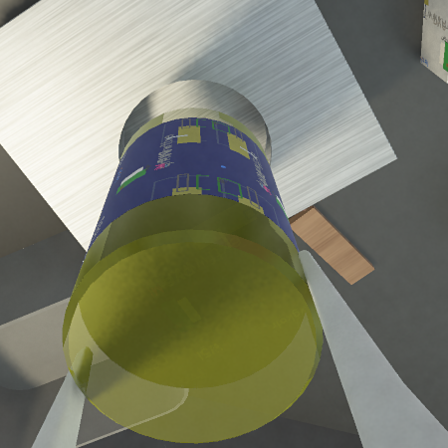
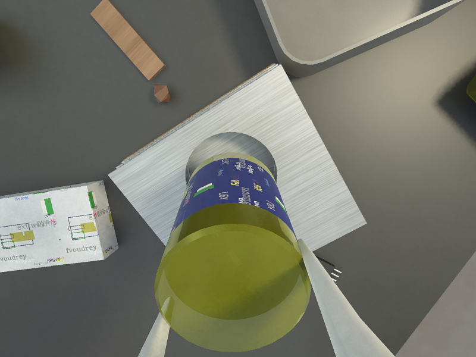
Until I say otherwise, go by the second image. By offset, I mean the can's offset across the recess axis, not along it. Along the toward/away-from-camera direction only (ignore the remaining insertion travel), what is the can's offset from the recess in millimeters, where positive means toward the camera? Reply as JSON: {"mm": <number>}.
{"mm": -1}

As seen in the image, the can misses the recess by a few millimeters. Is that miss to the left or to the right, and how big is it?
To the right, 1 mm

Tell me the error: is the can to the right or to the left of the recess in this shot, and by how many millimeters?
To the right, 1 millimeter
